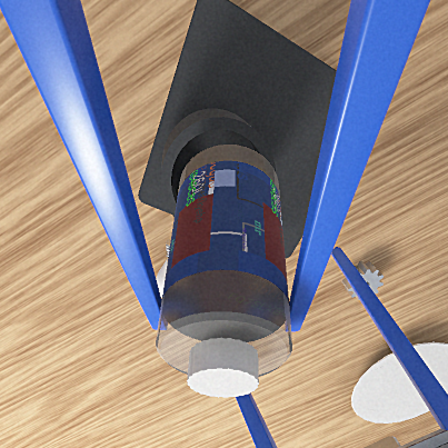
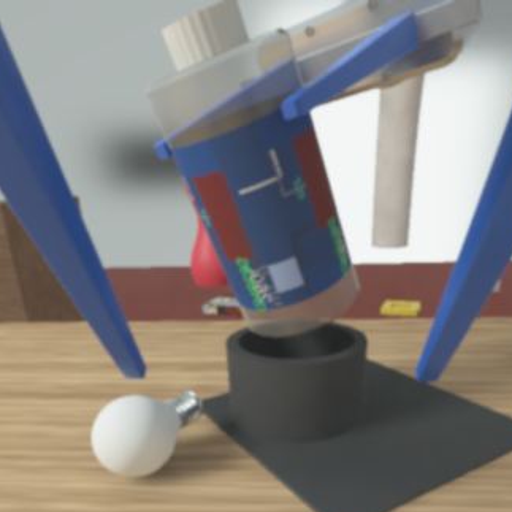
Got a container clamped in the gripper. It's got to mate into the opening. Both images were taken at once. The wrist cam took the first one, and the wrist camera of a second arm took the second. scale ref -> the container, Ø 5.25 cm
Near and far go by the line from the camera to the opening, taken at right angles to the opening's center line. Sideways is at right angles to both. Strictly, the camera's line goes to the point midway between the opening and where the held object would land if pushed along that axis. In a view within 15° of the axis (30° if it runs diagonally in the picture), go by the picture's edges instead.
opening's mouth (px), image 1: x=219, y=183
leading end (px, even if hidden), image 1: x=229, y=190
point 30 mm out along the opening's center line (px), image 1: x=226, y=200
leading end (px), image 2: x=303, y=306
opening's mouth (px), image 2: x=296, y=338
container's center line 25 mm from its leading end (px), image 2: x=285, y=255
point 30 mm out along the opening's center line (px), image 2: x=295, y=274
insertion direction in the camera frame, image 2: [0.03, 0.92, 0.39]
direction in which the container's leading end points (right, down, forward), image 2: [0.33, 0.77, 0.55]
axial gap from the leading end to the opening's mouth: 16 mm
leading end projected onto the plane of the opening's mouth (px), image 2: x=303, y=339
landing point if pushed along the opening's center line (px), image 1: x=225, y=182

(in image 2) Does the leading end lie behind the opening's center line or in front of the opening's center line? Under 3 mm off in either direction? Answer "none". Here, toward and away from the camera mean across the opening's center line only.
none

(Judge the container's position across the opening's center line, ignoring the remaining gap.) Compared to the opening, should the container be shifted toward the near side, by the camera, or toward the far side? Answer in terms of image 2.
Toward the far side, 1 mm.

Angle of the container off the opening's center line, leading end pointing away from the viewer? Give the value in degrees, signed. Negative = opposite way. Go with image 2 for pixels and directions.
13

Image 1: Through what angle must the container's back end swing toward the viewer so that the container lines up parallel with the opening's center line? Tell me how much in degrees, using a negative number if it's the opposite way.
15
